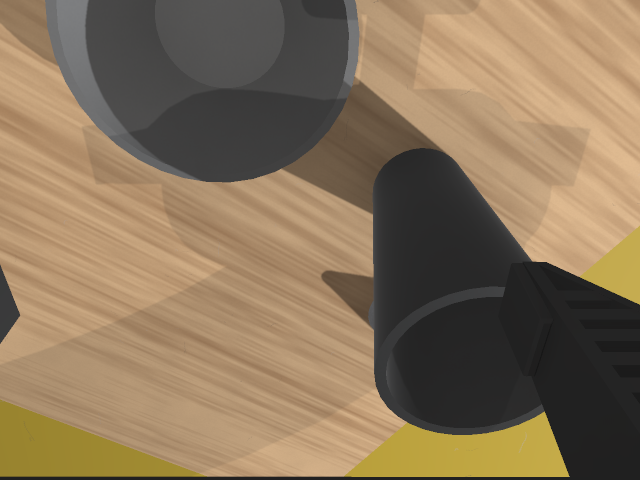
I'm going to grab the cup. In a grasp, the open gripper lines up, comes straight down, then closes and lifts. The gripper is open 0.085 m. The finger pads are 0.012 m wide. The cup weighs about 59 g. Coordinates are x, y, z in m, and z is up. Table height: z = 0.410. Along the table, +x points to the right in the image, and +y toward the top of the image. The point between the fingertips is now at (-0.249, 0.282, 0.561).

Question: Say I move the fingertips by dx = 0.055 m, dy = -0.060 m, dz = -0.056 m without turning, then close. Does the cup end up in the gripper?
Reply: Yes

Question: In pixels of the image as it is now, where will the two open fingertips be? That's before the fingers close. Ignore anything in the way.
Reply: (323, 325) and (585, 325)

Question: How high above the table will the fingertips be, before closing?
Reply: 0.094 m
